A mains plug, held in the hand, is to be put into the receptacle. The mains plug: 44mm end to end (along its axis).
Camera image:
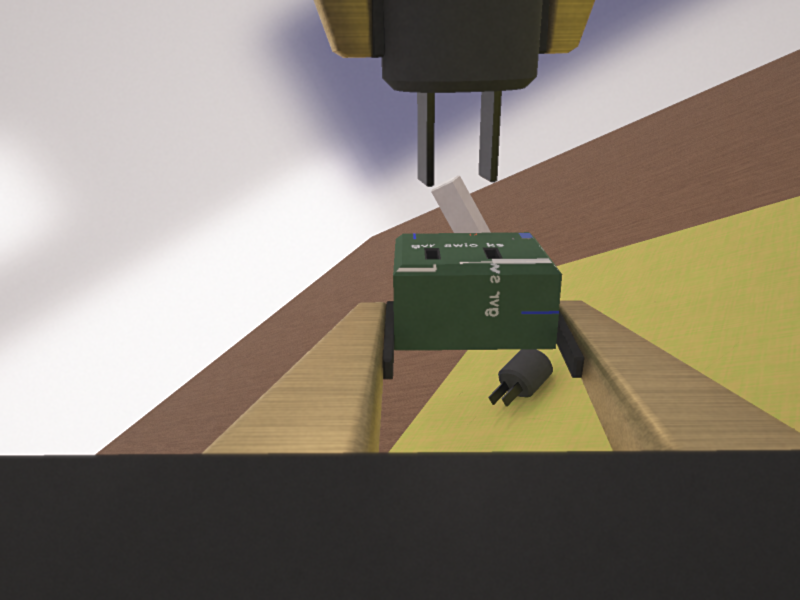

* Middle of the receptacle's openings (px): [462, 253]
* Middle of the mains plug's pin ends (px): [457, 181]
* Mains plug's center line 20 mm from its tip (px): [459, 72]
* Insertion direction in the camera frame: [0.01, 0.94, 0.35]
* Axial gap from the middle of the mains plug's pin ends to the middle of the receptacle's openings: 16.1 mm
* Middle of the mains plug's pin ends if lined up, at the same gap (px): [464, 177]
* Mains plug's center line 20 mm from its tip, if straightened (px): [459, 72]
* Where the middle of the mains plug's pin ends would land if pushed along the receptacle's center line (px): [455, 260]
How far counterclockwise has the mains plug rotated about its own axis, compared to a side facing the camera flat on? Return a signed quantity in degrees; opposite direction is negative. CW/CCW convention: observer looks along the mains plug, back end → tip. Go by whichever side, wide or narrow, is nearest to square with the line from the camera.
+19
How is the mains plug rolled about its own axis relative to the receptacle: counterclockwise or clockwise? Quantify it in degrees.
15 degrees counterclockwise
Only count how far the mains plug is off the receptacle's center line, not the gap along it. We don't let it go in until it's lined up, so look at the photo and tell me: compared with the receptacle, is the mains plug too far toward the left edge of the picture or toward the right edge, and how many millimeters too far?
Toward the left edge, 1.4 mm
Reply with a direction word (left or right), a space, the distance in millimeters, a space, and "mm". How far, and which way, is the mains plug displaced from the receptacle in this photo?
left 1.4 mm
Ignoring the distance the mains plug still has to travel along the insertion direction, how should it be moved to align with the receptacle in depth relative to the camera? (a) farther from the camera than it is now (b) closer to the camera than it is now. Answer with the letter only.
a
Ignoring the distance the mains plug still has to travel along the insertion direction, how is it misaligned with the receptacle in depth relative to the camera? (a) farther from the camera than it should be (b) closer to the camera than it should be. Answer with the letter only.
b
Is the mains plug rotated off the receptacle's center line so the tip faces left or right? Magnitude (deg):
0 degrees
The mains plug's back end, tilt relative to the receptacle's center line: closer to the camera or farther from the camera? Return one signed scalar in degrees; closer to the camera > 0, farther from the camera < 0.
+2
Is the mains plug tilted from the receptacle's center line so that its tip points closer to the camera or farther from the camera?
Farther
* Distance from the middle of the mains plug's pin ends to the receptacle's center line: 5.1 mm
